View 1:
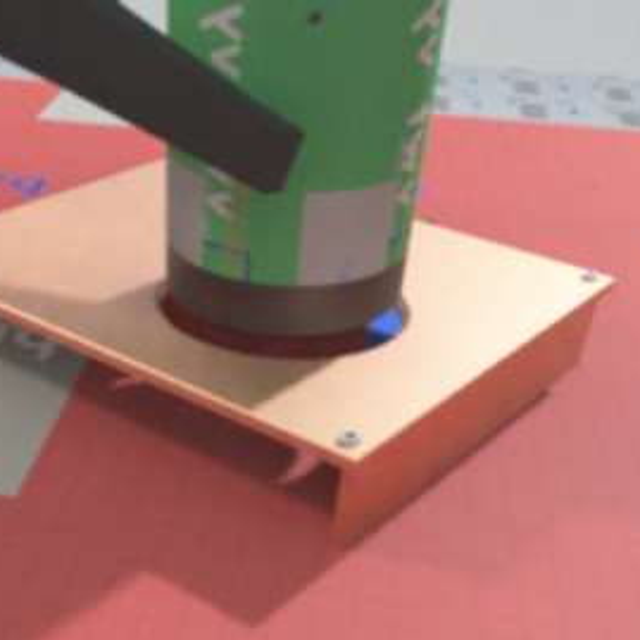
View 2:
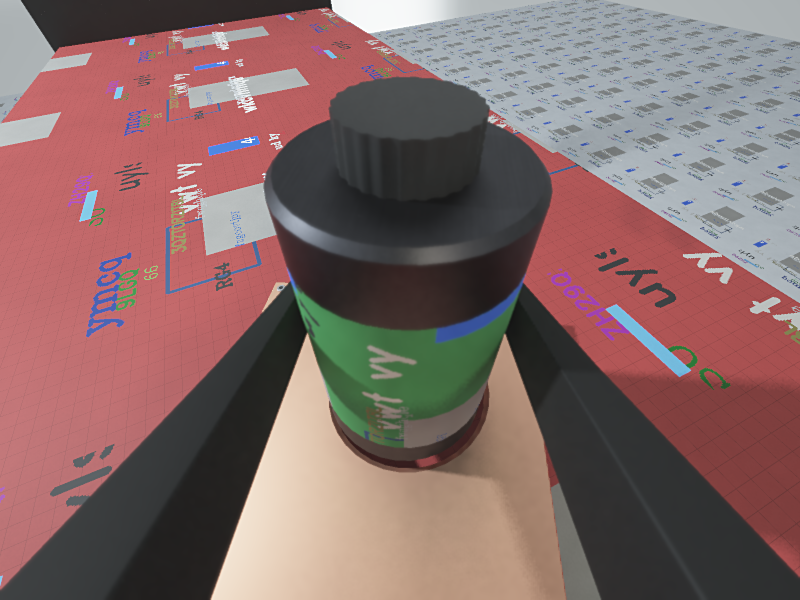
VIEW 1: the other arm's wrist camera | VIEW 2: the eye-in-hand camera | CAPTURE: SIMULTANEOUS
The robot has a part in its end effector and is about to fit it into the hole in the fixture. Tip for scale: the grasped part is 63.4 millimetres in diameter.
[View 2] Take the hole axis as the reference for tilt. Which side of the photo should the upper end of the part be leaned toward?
The left.

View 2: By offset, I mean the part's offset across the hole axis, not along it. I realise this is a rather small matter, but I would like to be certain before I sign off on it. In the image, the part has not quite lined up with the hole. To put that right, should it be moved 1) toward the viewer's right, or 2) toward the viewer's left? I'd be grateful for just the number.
1
